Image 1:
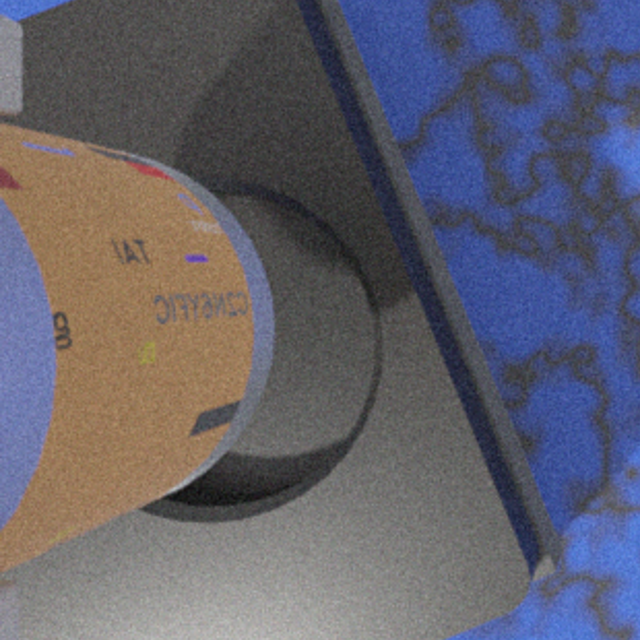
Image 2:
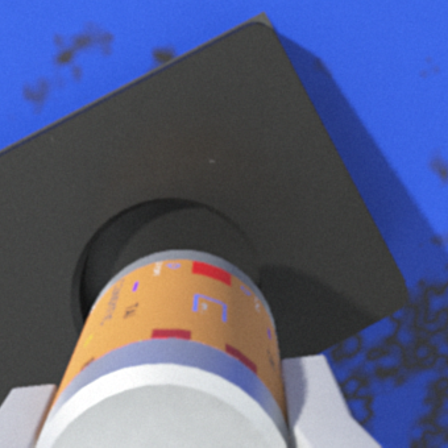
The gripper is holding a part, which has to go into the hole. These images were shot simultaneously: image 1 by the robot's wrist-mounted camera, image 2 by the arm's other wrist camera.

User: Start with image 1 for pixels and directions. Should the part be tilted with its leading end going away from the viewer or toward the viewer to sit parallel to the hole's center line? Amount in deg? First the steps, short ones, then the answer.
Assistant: Leading end at (101, 329)
10 mm back along its center line: (42, 335)
If it were straight, that would be at (42, 335)
The difference has a component of 0.1 px away from the viewer
At about 8.6 px/mm, that's 0.1 / 8.6 = 0.0 mm
Its rear end leans asin(0.0 / 10) = 0° that way
Answer: 0°
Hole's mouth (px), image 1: (208, 350)
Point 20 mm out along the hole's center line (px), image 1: (126, 364)
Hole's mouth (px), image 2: (169, 296)
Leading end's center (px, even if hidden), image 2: (181, 341)
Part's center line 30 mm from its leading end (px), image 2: (170, 429)
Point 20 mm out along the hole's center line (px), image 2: (162, 337)
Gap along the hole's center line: 23.8 mm
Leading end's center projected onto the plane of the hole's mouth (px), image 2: (187, 292)
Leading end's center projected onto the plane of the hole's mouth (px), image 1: (204, 318)
